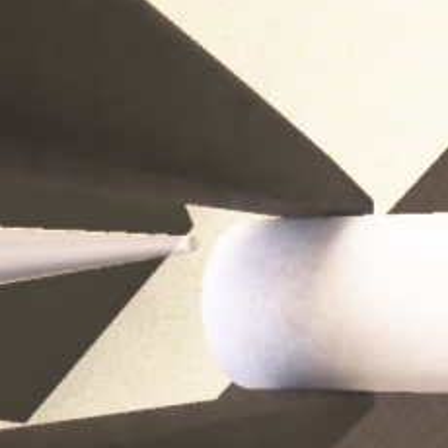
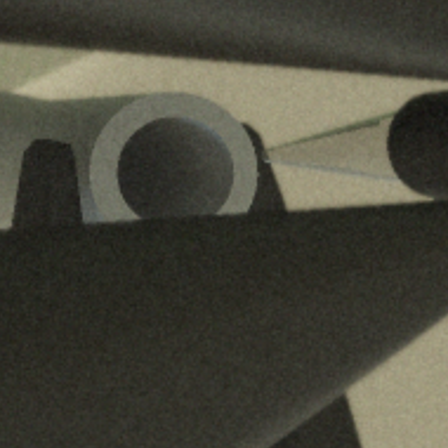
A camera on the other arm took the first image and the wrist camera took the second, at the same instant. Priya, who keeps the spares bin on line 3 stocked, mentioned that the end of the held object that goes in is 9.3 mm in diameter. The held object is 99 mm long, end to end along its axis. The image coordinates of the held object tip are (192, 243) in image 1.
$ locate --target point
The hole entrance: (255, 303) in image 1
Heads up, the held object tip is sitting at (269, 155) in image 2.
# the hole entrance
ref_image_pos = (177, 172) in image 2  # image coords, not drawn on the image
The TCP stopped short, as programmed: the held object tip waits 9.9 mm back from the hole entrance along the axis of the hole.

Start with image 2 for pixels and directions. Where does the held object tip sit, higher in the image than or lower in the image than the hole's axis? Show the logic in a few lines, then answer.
Tip at (269, 155), hole at (177, 172)
Gap along the axis ≈ 9.9 mm
Pushed straight in, it lands at (234, 155)
Its miss has a component of 18.8 px toward the top of the picture
Scale that way ≈ 7.78 px/mm
Offset = 18.8 / 7.78 = 2.4 mm
Answer: Higher
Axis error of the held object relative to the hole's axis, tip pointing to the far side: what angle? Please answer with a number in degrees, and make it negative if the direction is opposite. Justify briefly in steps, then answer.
If it were straight, the held object would be seen about 25° from end-on
It's seen about 23° from end-on
Its tail end leans 25 - 23 = 2° to the near side, so its tip points to the far side
Answer: 2
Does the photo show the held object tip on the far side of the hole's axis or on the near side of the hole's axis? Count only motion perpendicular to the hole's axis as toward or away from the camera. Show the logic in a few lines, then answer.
Image 2: tip at (269, 155), hole at (177, 172)
Image 1: tip at (192, 243), hole at (255, 303)
Let g be the gap along the axis, d the offset away from image 2's camera, and s the offset downward in image 2
s ≈ -2.4 mm
In image 2 it looks 10.3 mm out along the axis: 0.37 g + 0.93 d + 0.02 s = 10.3
In image 1 it looks 7.5 mm out along the axis: 0.83 g + 0.09 d + 0.56 s = 7.5
Solving: g = 9.9 mm, d = 7.2 mm
Answer: Far side
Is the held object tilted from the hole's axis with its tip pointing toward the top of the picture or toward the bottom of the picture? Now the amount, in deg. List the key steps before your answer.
Tip at (269, 155)
30 mm back along its center line: (383, 148)
If it were straight, that would be at (392, 155)
The difference has a component of 7.5 px toward the top of the picture
At about 9.02 px/mm, that's 7.5 / 9.02 = 0.8 mm
Its tail end leans asin(0.8 / 30) = 2° that way, so its tip points toward the bottom of the picture
Answer: 2° down
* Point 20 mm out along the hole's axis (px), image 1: (119, 304)
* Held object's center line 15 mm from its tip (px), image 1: (97, 249)
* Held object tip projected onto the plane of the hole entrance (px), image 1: (261, 242)
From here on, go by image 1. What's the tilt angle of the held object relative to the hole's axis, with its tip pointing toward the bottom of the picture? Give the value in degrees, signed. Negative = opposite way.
-2
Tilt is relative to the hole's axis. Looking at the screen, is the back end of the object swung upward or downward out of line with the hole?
downward
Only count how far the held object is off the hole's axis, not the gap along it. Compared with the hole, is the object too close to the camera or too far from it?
Too far
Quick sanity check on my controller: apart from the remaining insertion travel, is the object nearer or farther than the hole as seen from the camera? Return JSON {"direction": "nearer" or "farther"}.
{"direction": "farther"}
